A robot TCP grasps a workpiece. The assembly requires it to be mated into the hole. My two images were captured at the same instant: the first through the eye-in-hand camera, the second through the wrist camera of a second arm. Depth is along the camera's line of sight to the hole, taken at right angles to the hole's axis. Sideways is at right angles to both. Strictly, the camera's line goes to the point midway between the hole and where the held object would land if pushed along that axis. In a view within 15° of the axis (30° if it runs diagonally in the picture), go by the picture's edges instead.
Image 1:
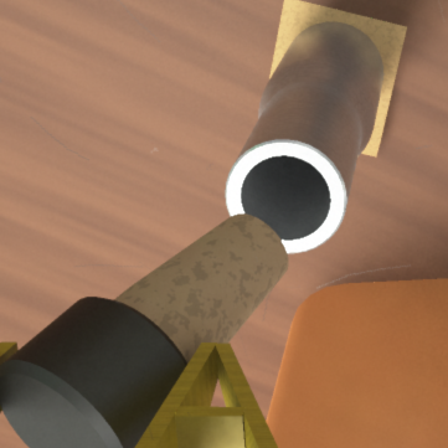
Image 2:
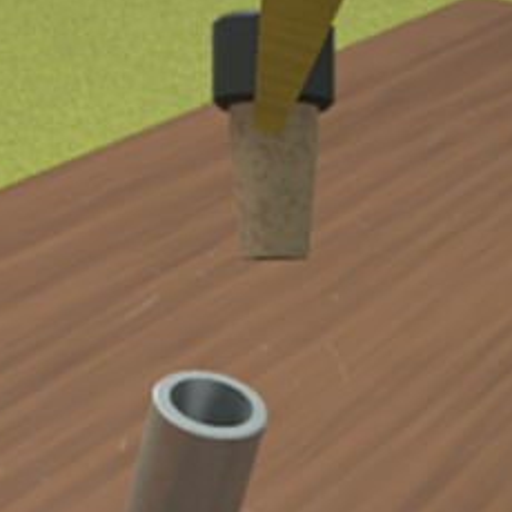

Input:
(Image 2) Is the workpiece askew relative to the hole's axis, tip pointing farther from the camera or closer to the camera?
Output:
closer

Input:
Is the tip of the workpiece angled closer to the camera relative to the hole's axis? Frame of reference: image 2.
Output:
yes

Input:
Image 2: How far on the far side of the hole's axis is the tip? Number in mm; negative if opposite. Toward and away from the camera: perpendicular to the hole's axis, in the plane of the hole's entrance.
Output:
0.0

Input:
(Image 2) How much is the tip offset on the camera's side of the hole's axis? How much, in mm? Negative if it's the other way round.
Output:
0.0

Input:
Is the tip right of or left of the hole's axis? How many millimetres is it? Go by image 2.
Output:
3.7 mm right

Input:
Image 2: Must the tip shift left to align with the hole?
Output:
yes
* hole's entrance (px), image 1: [285, 198]
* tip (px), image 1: [256, 246]
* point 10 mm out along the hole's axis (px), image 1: [277, 221]
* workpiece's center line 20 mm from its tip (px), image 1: [155, 340]
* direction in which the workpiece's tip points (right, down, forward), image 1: [0.49, -0.57, 0.66]
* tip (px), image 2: [275, 258]
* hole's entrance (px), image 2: [211, 402]
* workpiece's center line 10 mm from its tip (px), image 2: [274, 193]
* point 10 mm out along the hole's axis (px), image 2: [225, 351]
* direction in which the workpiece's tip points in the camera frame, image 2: [0.00, 1.00, 0.04]
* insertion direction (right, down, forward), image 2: [-0.29, 0.81, 0.51]
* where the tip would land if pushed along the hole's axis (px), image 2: [233, 408]
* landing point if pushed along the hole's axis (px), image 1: [284, 176]

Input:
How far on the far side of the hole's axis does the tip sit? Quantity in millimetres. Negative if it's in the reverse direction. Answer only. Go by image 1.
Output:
-3.4

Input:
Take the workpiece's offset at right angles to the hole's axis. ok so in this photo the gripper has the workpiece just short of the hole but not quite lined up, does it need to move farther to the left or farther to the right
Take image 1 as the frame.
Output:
farther to the right

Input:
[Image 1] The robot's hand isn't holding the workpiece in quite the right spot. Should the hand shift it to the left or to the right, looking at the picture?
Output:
It should shift it to the right.
